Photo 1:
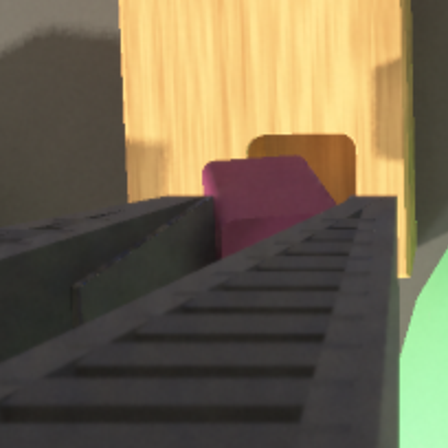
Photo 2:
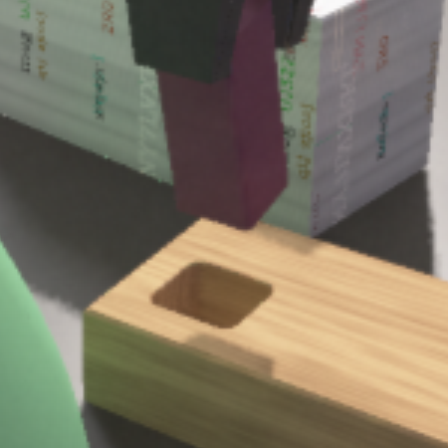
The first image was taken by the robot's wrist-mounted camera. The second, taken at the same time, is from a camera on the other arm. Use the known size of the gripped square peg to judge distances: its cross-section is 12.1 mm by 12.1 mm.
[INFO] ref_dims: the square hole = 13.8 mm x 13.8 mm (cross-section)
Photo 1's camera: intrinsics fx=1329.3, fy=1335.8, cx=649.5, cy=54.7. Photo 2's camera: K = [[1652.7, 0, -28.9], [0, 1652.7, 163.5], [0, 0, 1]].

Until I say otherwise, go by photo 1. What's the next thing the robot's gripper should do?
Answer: Tilt the gripped square peg's tail end 14.4 degrees left, pivoting on its tip. Shift the gripped square peg 3.6 mm right and 0.7 mm down in the image. Then slide it straight in.
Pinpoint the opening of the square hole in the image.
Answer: (303, 186)
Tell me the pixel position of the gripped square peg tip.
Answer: (256, 207)
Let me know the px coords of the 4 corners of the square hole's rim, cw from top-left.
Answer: (247, 135), (355, 132), (358, 236), (251, 239)
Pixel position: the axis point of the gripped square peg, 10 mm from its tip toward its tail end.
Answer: (265, 226)
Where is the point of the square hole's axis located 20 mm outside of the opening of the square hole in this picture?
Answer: (281, 222)
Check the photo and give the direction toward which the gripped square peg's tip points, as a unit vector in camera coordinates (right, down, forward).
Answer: [-0.37, -0.11, 0.92]
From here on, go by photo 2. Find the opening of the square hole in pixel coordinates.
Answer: (212, 293)
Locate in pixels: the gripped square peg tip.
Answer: (232, 194)
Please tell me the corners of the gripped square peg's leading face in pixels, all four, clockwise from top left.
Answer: (216, 157), (292, 179), (249, 233), (172, 208)
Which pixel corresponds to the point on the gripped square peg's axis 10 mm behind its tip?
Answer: (225, 138)
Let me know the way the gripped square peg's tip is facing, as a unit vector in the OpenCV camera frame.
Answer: [0.19, 0.76, 0.62]
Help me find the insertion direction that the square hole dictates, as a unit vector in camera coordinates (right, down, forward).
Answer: [0.04, 0.88, 0.46]
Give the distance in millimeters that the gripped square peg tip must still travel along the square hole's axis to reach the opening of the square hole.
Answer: 14.7 mm
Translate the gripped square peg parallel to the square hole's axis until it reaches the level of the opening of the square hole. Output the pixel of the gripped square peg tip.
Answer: (229, 284)
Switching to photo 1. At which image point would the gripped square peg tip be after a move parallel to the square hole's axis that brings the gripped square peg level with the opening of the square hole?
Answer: (275, 181)
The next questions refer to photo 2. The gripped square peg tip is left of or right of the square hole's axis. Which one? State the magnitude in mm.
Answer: Right, 2.4 mm
